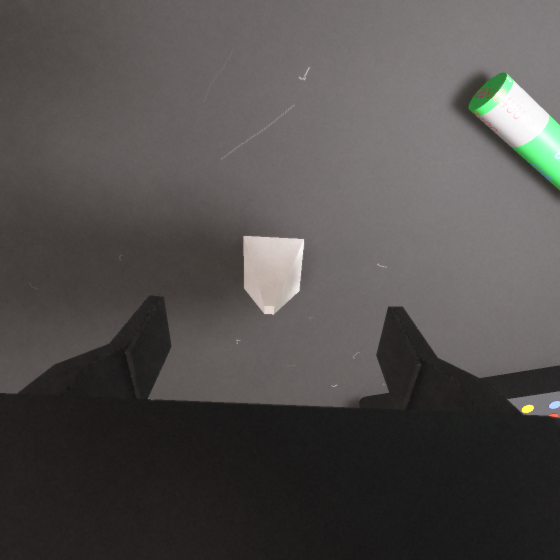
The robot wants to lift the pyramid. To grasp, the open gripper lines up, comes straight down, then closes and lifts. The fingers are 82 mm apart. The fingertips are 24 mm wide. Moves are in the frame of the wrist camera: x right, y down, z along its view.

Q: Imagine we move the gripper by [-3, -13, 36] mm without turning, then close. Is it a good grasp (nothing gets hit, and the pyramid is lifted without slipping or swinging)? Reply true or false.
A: true

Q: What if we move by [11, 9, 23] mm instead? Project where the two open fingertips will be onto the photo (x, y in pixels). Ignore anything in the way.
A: [209, 336] and [389, 344]

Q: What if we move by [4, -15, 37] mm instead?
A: [202, 283] and [367, 290]
